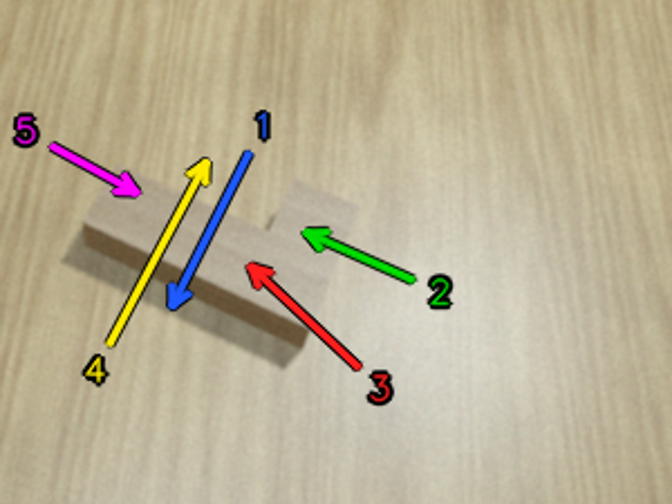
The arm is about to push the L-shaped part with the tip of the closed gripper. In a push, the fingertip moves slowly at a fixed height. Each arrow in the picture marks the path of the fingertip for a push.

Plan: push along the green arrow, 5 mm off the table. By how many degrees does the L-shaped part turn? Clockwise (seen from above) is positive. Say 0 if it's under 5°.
-12
